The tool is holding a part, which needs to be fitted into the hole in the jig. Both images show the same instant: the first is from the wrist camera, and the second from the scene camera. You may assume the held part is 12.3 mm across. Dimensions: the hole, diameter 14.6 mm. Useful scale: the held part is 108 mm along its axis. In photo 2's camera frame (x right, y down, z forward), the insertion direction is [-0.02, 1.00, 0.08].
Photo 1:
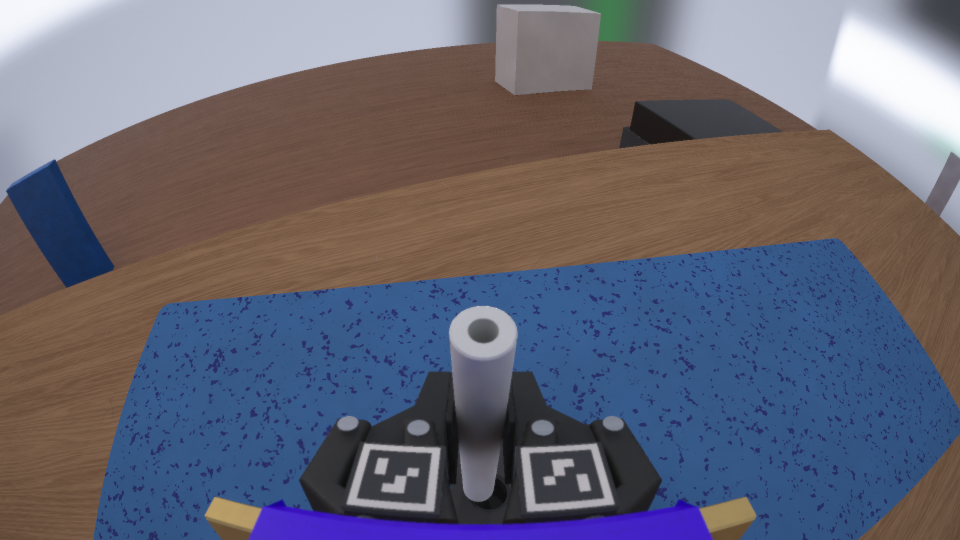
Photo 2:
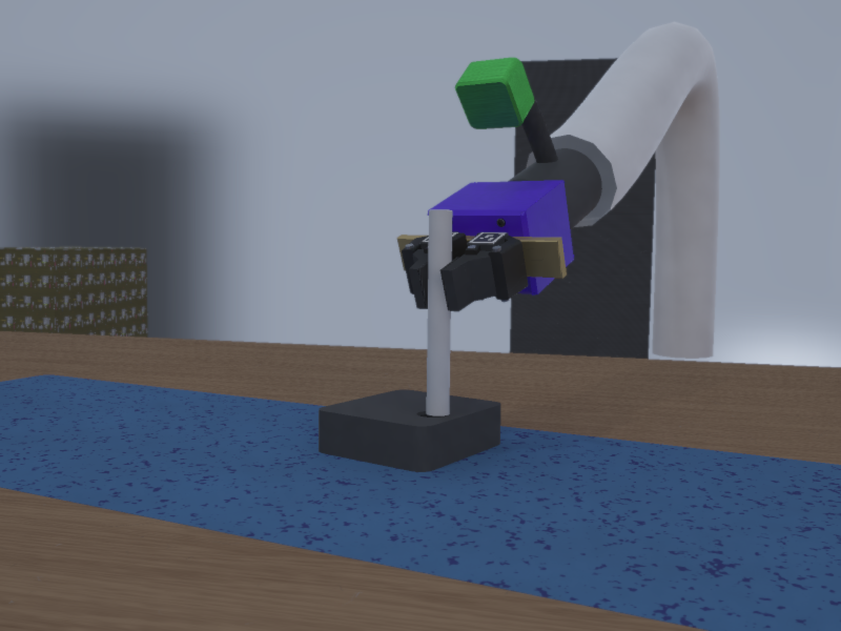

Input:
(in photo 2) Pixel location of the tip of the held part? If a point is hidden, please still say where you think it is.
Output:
(437, 413)
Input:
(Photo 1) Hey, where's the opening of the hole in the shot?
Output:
(489, 492)
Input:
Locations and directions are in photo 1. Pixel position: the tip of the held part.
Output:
(478, 487)
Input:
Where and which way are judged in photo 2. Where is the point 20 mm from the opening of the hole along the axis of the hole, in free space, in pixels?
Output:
(433, 377)
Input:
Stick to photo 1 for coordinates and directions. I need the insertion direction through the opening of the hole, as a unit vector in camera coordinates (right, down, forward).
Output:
[-0.01, 0.72, 0.69]
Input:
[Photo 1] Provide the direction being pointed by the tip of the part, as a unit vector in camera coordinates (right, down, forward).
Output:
[-0.01, 0.72, 0.70]
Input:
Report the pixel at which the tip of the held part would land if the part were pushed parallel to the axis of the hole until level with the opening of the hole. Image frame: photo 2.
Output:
(437, 415)
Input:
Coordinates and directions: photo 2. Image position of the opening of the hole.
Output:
(432, 414)
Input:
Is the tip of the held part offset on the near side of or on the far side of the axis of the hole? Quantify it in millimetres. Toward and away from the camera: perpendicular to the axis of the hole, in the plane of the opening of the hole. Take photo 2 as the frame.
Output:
Near side, 3.9 mm
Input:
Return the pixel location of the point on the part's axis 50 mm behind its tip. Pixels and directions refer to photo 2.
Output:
(439, 320)
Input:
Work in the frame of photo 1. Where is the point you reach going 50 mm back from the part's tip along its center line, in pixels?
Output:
(479, 446)
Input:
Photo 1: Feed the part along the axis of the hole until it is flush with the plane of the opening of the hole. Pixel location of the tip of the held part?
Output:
(478, 488)
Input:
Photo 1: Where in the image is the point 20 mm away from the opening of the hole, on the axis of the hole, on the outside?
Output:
(490, 479)
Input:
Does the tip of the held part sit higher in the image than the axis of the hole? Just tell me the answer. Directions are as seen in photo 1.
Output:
Yes
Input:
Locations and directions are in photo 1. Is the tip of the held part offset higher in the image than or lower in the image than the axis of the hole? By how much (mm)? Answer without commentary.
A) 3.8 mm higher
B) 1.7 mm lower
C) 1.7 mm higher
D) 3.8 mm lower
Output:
C
